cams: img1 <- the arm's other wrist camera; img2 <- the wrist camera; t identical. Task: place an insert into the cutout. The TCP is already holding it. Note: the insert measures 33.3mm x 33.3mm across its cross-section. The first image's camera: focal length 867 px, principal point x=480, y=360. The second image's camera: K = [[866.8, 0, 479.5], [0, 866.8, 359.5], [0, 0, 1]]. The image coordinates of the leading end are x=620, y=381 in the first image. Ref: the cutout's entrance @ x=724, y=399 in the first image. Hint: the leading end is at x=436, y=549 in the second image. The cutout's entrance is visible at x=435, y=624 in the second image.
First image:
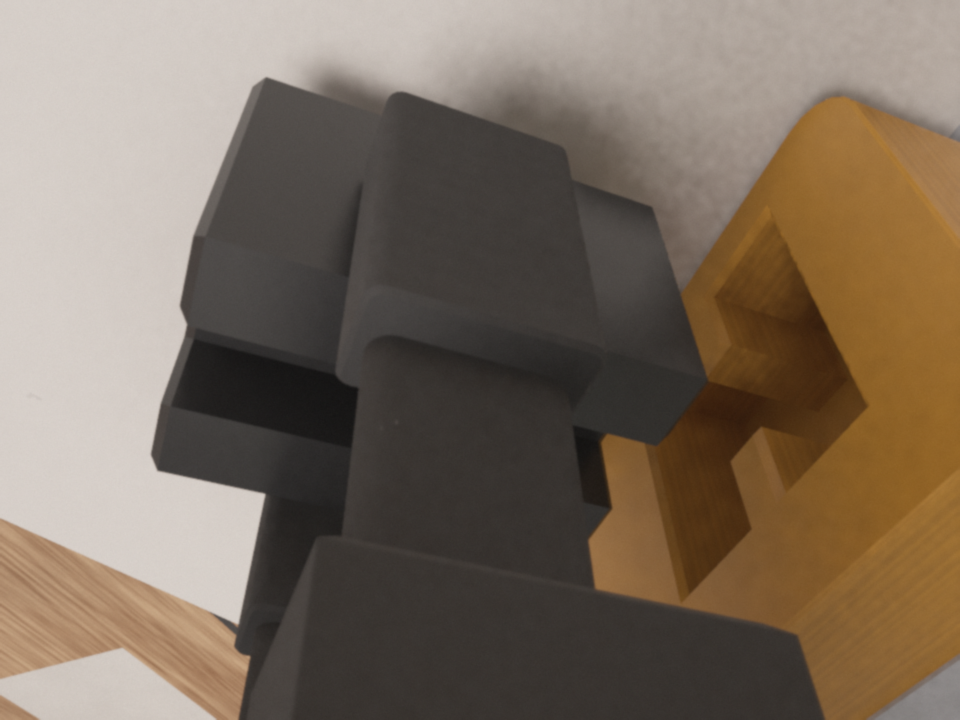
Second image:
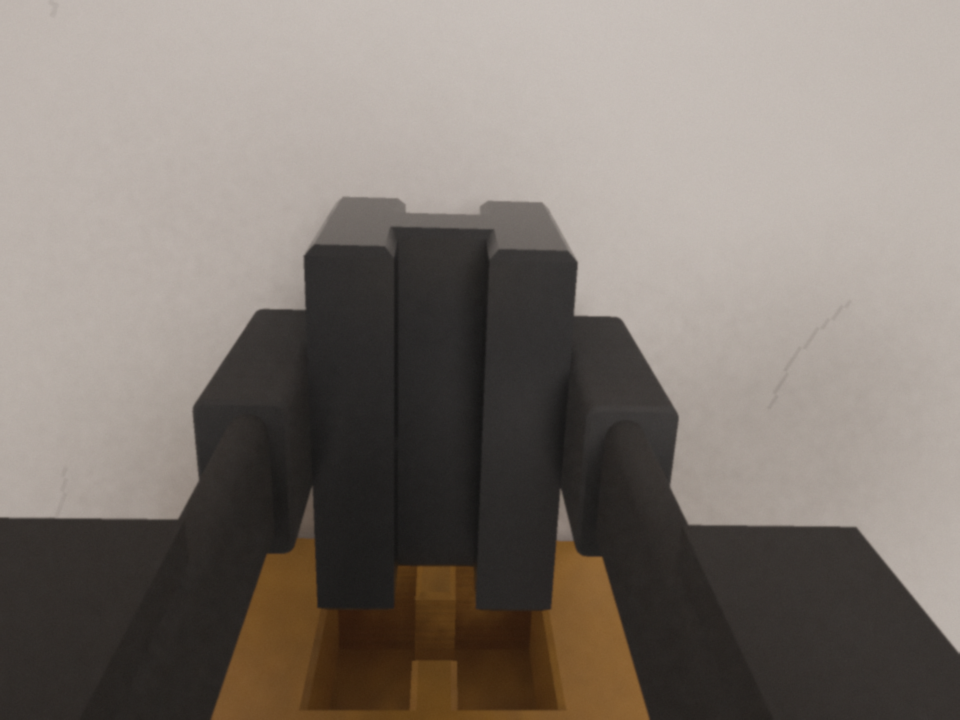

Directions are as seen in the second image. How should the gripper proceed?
Shift the insert 2.1 mm away from the camera. Then guide it straight in.
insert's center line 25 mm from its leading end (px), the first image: x=438, y=331
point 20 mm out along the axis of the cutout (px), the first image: x=592, y=363
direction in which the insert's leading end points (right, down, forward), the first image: [0.93, 0.25, 0.26]
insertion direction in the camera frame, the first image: [0.93, 0.25, 0.26]
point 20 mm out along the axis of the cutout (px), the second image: x=437, y=522
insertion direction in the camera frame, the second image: [-0.03, 0.93, 0.36]
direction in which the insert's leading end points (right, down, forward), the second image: [-0.03, 0.93, 0.36]
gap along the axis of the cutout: 16.3 mm
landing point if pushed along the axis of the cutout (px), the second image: x=434, y=632
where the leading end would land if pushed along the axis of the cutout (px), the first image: x=728, y=411

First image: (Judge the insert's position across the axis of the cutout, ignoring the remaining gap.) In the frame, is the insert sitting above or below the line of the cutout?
Below
